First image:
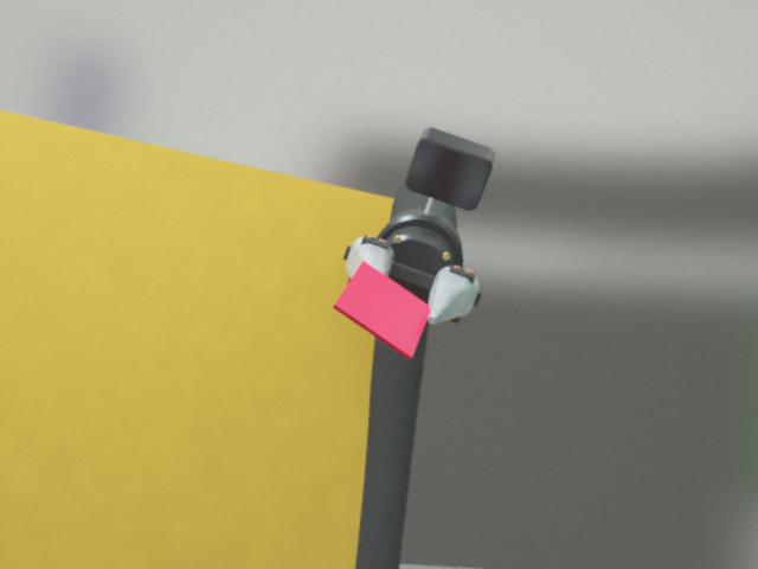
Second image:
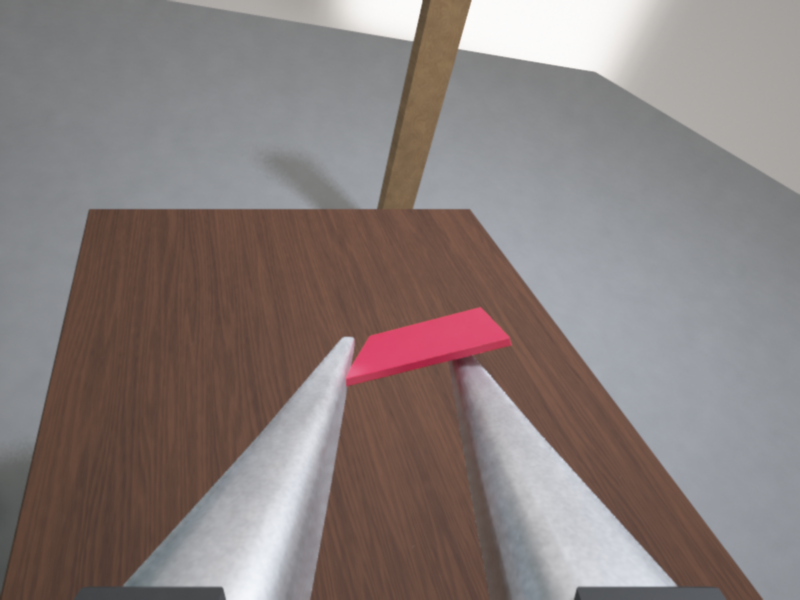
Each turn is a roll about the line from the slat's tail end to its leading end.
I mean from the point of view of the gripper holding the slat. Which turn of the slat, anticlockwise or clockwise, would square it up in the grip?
clockwise
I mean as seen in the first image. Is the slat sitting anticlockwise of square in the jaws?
no
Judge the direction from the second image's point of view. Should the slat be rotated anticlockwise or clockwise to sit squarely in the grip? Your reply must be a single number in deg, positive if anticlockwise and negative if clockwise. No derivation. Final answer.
-15.3
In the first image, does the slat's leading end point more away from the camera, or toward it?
toward
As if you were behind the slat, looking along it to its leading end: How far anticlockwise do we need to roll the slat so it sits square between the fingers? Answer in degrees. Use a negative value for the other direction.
-15.3
